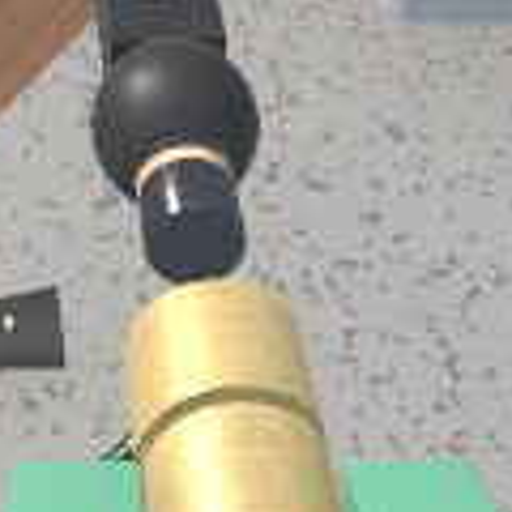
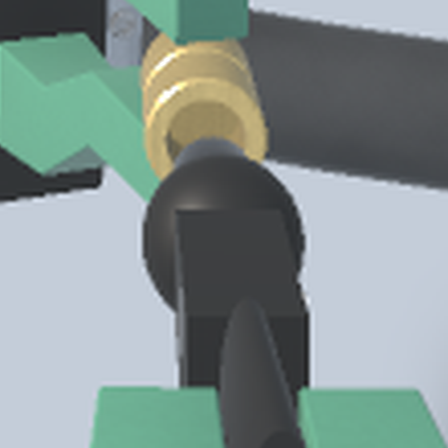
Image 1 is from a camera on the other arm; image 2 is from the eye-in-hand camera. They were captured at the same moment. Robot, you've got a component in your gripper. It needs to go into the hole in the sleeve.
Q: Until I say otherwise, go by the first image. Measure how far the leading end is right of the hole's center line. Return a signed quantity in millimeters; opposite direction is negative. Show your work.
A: Leading end at (195, 248), hole at (212, 344)
Gap along the axis ≈ 10.4 mm
Pushed straight in, it lands at (212, 344)
Its miss has a component of 0.0 px left
Scale that way ≈ 12.49 px/mm
Offset = 0.0 / 12.49 = 0.0 mm
=> 0.0
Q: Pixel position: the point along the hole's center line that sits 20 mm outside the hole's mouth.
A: (182, 170)
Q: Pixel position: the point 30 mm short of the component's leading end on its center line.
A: (159, 33)
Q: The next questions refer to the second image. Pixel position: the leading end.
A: (212, 176)
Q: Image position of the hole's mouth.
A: (206, 140)
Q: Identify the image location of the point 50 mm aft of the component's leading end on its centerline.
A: (256, 438)
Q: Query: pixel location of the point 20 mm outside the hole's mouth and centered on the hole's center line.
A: (218, 213)
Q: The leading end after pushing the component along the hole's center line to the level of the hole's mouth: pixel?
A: (206, 140)
